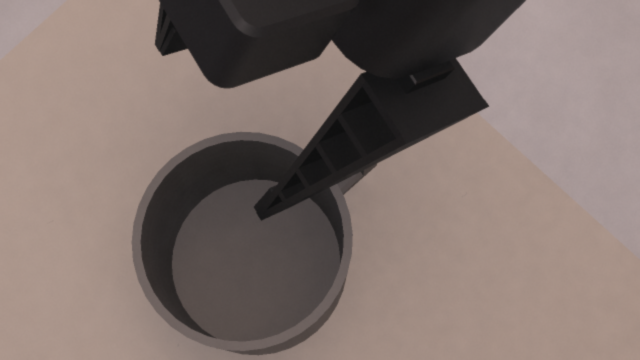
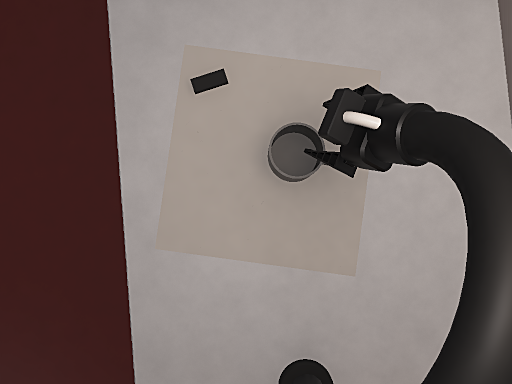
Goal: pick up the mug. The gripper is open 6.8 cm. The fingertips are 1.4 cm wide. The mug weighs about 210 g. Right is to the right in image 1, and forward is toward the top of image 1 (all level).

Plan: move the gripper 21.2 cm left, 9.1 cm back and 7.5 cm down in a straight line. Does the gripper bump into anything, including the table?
Yes.
